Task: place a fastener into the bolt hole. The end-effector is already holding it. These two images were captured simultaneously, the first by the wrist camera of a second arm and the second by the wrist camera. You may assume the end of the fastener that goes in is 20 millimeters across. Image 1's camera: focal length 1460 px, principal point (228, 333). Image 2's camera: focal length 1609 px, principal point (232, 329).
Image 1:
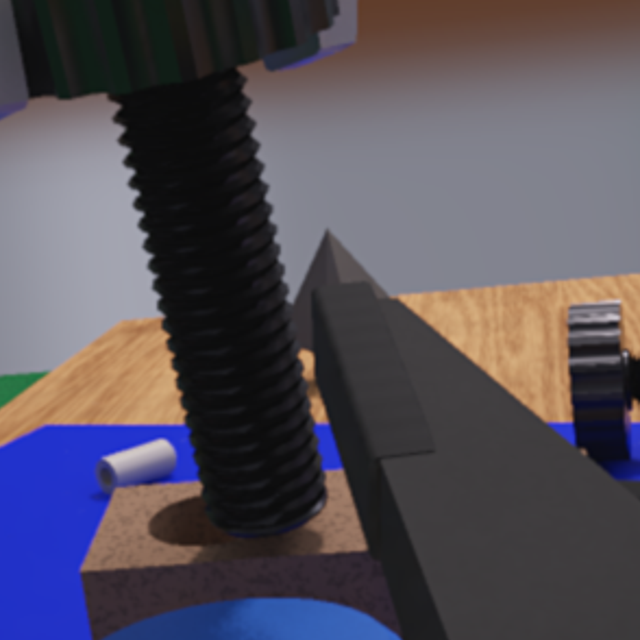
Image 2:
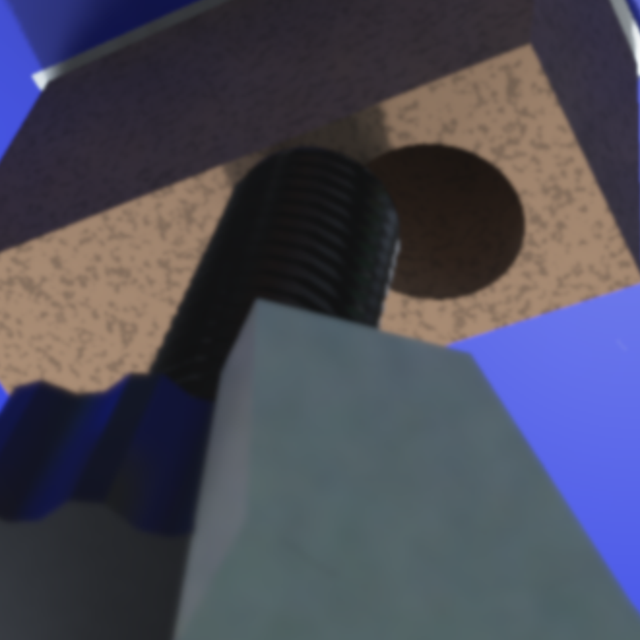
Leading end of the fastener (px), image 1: (268, 507)
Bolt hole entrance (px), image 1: (210, 518)
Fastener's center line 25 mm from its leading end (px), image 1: (237, 364)
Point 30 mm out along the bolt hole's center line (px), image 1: (185, 344)
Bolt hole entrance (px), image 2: (431, 224)
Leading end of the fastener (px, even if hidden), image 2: (313, 224)
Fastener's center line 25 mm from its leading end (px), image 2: (276, 332)
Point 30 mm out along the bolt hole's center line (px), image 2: (404, 386)
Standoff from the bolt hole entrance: 4 mm
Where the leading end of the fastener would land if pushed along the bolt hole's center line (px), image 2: (319, 204)
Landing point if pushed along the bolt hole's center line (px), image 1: (272, 532)
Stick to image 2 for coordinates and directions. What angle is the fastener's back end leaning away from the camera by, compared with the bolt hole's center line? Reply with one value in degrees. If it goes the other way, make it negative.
-7
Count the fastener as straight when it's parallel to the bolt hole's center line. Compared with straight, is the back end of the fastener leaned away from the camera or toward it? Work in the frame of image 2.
Toward the camera
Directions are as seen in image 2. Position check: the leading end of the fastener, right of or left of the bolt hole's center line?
Left
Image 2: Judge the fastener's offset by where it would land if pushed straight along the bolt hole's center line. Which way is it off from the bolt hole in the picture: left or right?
Left
